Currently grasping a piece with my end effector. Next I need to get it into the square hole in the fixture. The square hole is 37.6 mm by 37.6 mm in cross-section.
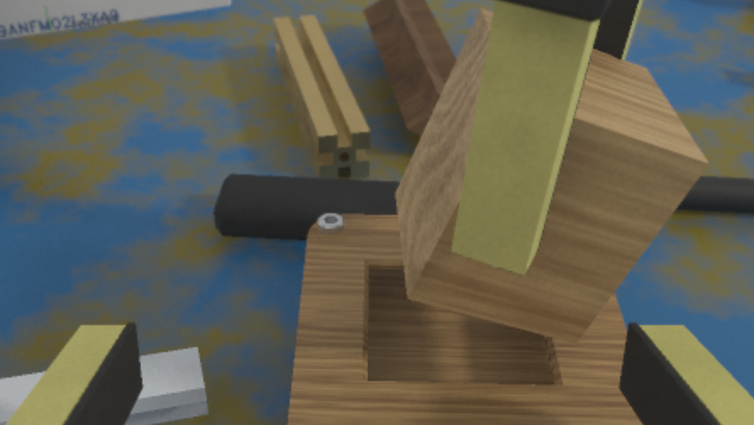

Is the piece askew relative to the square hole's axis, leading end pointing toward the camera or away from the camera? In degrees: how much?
Toward, 4 degrees
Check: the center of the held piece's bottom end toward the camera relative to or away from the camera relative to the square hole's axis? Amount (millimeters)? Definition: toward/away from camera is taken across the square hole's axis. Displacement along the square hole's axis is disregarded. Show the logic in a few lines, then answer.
Leading end at [481, 264], square hole at [455, 317]
Gap along the axis ≈ 12.2 mm
Pushed straight in, it lands at [474, 309]
Its miss has a component of 10.1 px away from the camera
Scale that way ≈ 3.0 px/mm
Offset = 10.1 / 3.0 = 3.4 mm
Answer: Away, 3.4 mm
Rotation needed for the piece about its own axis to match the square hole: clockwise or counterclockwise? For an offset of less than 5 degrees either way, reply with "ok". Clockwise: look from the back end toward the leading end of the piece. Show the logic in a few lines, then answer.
Across its leading end, its midline runs from [400, 241] to [557, 286]
Matched to the square hole, that would run from [400, 239] to [558, 288]
So it's rolled about 3° counterclockwise
Answer: ok
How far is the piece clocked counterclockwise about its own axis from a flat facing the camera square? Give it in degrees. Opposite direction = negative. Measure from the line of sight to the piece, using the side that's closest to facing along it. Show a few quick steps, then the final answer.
Across its leading end, its midline runs from [400, 241] to [557, 286]
Square to the camera, that would run from [406, 222] to [557, 307]
So it's rolled about 25° counterclockwise
Answer: 25
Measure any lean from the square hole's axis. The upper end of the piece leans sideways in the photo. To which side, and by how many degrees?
Right, 19°
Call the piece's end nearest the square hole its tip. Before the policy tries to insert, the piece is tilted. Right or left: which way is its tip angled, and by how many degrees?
Left, 19 degrees
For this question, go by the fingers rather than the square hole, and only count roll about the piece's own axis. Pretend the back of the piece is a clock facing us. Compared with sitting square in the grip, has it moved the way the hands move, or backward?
It has moved backward, 25°.
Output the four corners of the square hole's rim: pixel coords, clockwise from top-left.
[368, 261], [531, 265], [557, 381], [367, 377]
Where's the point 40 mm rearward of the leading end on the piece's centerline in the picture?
[580, 93]
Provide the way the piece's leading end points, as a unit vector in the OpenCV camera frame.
[-0.34, 0.70, 0.63]
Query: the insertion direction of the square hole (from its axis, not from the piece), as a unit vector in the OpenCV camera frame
[-0.01, 0.73, 0.68]
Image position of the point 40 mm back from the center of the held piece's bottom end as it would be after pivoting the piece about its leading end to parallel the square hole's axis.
[508, 82]
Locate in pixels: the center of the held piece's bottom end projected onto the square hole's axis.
[461, 272]
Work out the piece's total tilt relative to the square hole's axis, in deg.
19 degrees
